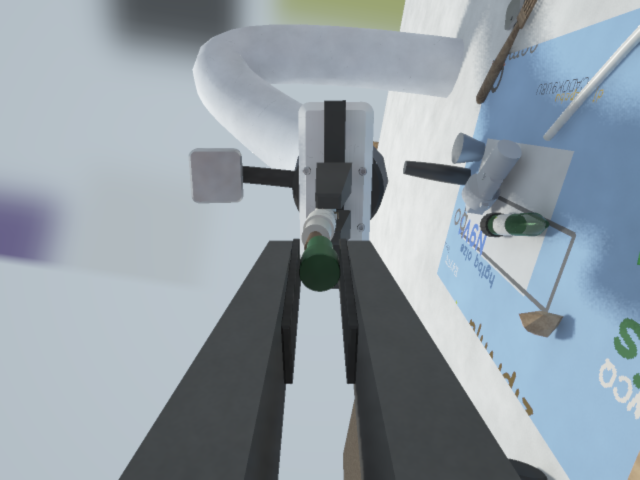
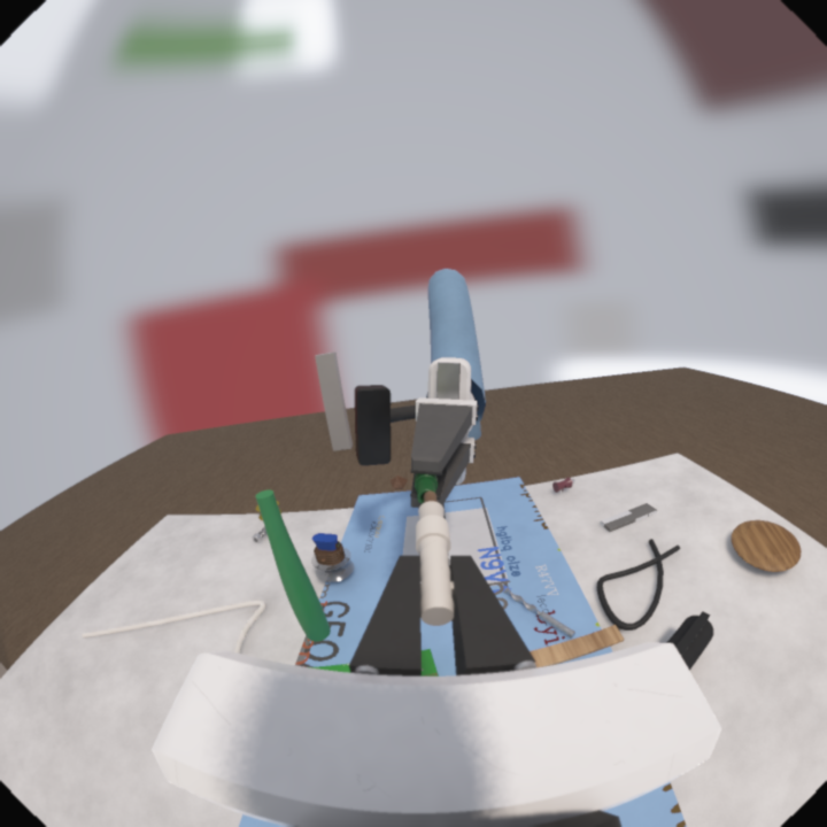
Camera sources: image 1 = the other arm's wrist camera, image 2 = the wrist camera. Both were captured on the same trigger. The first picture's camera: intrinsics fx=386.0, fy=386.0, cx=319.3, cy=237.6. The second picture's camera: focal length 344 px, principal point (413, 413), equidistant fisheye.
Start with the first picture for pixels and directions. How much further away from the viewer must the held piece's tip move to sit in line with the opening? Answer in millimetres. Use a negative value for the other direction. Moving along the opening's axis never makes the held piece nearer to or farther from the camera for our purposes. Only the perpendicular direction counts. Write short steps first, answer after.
The first picture: tip at (311, 248), opening at (319, 247)
The second picture: tip at (430, 496), opening at (426, 498)
Let g be the gap along the axis, d the offset away from the first picture's camera, and s the offset to the right in the first picture
s ≈ -2.8 mm
In the first picture it looks -0.3 mm out along the axis: 0.3 g - 0.95 d - 0.03 s = -0.3
In the second picture it looks -0.9 mm out along the axis: 0.44 g + 0.03 d + 0.9 s = -0.9
Solving: g = 3.6 mm, d = 1.5 mm
=> -1.5
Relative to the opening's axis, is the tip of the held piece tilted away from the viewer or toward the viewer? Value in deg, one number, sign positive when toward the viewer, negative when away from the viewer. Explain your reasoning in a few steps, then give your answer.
Tip at (311, 248)
50 mm back along its center line: (323, 217)
If it were straight, that would be at (313, 216)
The difference has a component of 0.3 px away from the viewer
At about 2.04 px/mm, that's 0.3 / 2.04 = 0.1 mm
Its rear end leans asin(0.1 / 50) = 0° that way
=> 0
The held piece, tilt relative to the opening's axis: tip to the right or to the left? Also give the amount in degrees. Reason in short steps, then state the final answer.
Tip at (311, 248)
50 mm back along its center line: (323, 217)
If it were straight, that would be at (313, 216)
The difference has a component of 9.6 px to the right
At about 2.09 px/mm, that's 9.6 / 2.09 = 4.6 mm
Its rear end leans asin(4.6 / 50) = 5° that way, so its tip points to the left
=> 5° left
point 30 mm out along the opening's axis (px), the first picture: (319, 225)
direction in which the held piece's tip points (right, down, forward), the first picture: [-0.09, 0.27, -0.96]
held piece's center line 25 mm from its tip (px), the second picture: (432, 527)
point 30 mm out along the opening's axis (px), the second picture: (428, 530)
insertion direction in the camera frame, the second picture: [0.02, -0.21, 0.98]
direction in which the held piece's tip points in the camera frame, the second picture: [0.01, -0.30, 0.95]
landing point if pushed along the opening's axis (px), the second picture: (429, 492)
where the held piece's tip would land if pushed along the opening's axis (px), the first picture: (311, 251)
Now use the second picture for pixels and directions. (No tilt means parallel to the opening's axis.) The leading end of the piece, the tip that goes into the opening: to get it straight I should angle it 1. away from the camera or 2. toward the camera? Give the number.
1
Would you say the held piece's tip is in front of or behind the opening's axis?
in front
